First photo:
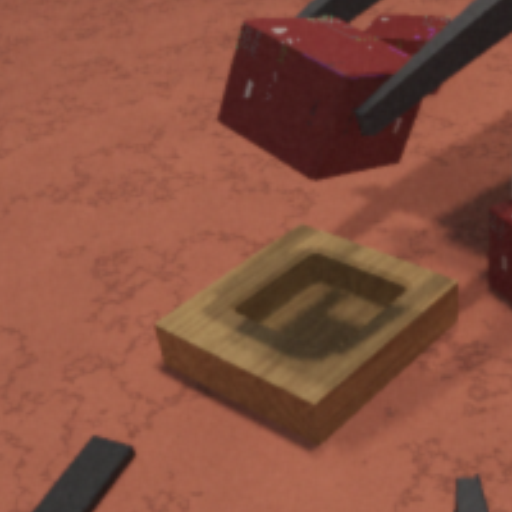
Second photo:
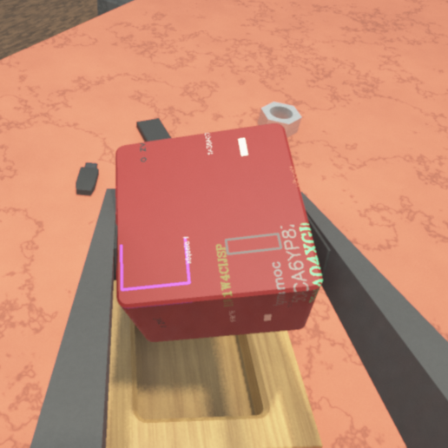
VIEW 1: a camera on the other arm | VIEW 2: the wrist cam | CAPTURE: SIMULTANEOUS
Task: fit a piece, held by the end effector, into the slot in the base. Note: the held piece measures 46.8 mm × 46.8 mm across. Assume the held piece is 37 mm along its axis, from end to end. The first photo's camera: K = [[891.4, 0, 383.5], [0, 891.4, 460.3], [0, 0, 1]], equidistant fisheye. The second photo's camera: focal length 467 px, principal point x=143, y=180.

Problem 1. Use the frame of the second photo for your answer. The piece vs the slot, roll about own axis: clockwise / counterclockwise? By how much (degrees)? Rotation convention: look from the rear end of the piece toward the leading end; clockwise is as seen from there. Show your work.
Across its leading end, its midline runs from x=144, y=268 to x=288, y=252
Matched to the slot, that would run from x=144, y=270 to x=288, y=250
So it's rolled about 2° clockwise
=> 2 deg clockwise
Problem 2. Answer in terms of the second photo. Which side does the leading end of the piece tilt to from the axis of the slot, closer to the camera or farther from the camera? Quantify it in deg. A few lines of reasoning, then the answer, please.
Leading end at x=215, y=260
30 mm back along its center line: x=207, y=218
If it were straight, that would be at x=230, y=191
The difference has a component of 25.6 px closer to the camera
At about 2.57 px/mm, that's 25.6 / 2.57 = 10.0 mm
Its rear end leans asin(10.0 / 30) = 19° that way, so its leading end points farther from the camera
=> 19 deg farther
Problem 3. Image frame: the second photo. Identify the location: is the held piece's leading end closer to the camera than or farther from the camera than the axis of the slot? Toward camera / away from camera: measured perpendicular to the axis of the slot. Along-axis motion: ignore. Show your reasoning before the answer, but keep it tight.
The second photo: leading end at x=215, y=260, slot at x=194, y=354
The first photo: leading end at x=309, y=141, slot at x=320, y=294
Let g be the gap along the axis, d the offset away from the second photo's camera, and s the offset to the right in the second photo
s ≈ 0.1 mm
In the second photo it looks 28.7 mm out along the axis: 0.48 g + 0.87 d = 28.7
In the first photo it looks 52.2 mm out along the axis: 0.82 g - 0.26 d + 0.51 s = 52.2
Solving: g = 63.0 mm, d = -1.8 mm
=> closer
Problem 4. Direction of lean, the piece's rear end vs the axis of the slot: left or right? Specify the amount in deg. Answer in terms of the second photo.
8 deg left
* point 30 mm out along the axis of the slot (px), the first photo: x=312, y=226
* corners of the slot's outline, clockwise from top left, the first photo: x=230, y=306, x=313, y=247, x=409, y=284, x=328, y=350
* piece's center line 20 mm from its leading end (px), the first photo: x=326, y=88
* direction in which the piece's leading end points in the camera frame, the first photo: [-0.31, 0.71, 0.63]
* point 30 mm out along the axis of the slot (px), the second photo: x=203, y=313
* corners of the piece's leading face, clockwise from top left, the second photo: x=142, y=207, x=274, y=190, x=304, y=327, x=147, y=340
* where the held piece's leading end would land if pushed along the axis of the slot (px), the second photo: x=193, y=358
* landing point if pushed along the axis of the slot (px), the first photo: x=324, y=292
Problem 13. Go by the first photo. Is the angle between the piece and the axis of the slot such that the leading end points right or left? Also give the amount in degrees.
21 deg left
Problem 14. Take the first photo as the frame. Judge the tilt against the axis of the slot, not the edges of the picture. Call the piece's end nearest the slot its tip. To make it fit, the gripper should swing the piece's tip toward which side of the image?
Right
